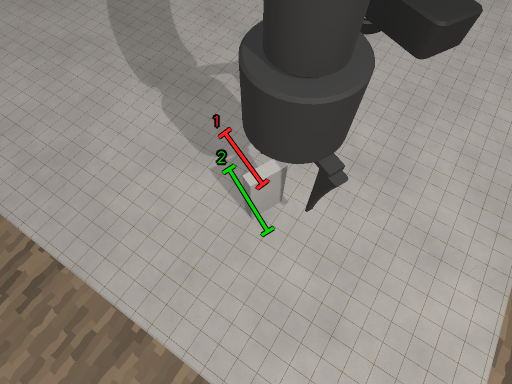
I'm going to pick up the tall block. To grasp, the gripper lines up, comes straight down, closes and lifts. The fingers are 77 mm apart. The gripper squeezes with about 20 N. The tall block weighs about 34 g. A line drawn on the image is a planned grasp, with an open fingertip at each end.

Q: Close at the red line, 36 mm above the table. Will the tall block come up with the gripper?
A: No

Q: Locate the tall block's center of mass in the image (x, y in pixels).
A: (264, 189)
